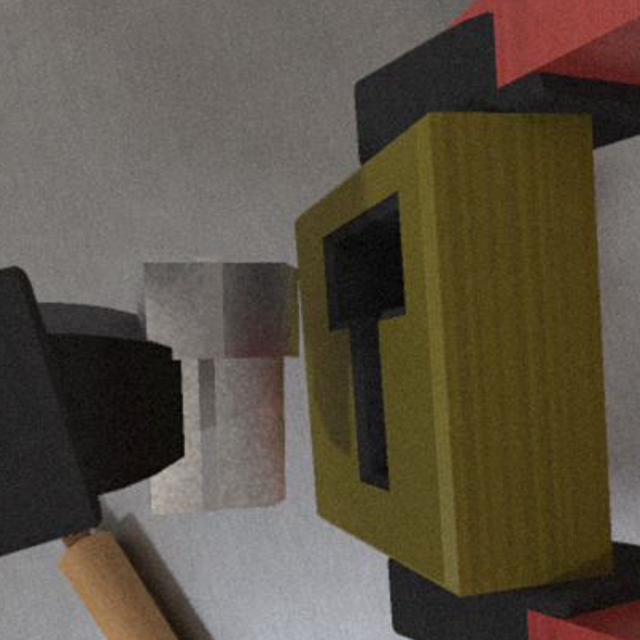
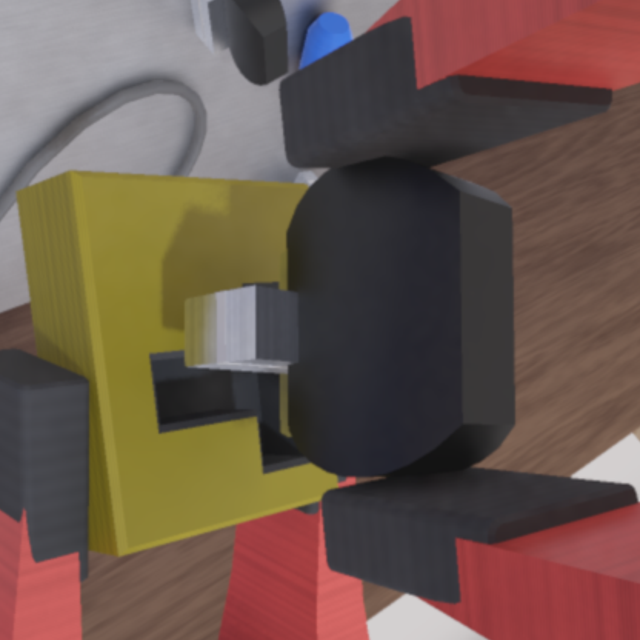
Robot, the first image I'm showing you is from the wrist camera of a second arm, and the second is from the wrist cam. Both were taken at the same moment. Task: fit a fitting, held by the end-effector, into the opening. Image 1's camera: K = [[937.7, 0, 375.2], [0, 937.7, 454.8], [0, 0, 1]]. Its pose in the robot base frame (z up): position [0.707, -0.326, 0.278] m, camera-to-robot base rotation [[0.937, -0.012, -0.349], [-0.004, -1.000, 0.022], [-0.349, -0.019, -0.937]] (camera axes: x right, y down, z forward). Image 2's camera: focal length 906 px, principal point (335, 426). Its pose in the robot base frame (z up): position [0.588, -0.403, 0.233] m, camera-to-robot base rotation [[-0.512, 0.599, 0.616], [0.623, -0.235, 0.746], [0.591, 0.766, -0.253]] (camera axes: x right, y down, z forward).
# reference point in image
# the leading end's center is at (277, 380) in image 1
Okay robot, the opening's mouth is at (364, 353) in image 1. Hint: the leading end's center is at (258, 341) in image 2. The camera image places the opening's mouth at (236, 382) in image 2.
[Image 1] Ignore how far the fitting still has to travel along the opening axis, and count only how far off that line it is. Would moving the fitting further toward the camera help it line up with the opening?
Yes
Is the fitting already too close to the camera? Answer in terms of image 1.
No
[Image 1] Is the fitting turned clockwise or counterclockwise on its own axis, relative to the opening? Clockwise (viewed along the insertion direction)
Clockwise
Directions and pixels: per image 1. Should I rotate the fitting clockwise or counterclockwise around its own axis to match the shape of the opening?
Counterclockwise
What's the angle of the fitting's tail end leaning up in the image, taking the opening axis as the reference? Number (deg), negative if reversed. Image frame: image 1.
2.3
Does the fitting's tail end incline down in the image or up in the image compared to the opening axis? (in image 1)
Up
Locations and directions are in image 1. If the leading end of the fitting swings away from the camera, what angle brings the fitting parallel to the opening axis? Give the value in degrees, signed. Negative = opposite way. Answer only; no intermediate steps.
1.4
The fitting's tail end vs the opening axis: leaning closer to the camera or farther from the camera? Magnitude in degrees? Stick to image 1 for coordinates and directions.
Farther, 1.4 degrees
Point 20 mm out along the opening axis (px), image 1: (170, 366)
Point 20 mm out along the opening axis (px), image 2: (333, 378)
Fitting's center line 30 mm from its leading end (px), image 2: (436, 318)
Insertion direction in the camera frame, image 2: [-0.70, -0.01, 0.71]
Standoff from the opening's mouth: 8 mm
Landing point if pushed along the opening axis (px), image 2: (220, 345)
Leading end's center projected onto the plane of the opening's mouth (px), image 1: (351, 374)
